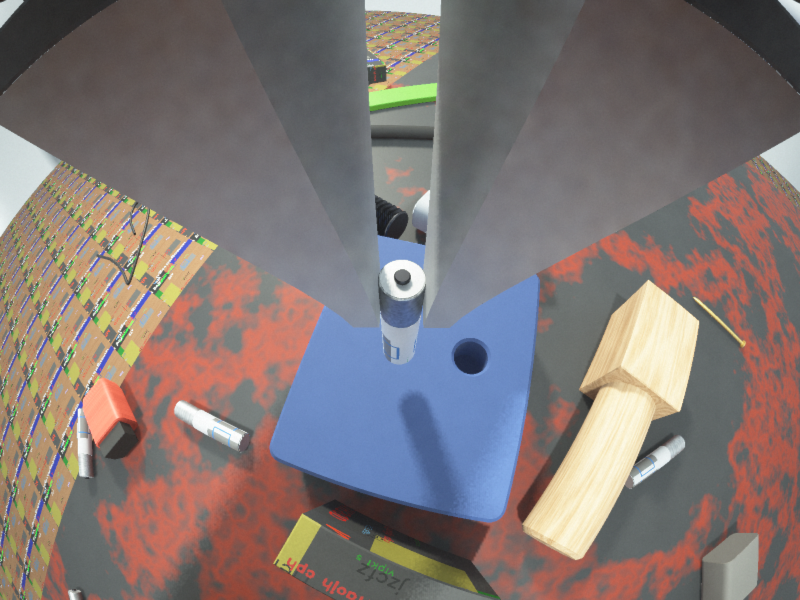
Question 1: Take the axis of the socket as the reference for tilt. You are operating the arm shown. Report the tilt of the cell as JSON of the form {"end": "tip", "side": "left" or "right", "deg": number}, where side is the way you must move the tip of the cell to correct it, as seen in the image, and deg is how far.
{"end": "tip", "side": "right", "deg": 2}

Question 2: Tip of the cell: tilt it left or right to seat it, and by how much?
Right by 2°

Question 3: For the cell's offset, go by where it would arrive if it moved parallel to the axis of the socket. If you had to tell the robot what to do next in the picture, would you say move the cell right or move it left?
I'd say move it right.

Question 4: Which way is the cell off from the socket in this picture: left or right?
left

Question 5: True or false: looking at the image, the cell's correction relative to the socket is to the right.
True

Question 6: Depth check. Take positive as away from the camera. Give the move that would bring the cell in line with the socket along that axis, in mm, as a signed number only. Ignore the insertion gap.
+9.7

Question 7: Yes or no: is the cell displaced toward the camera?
Yes
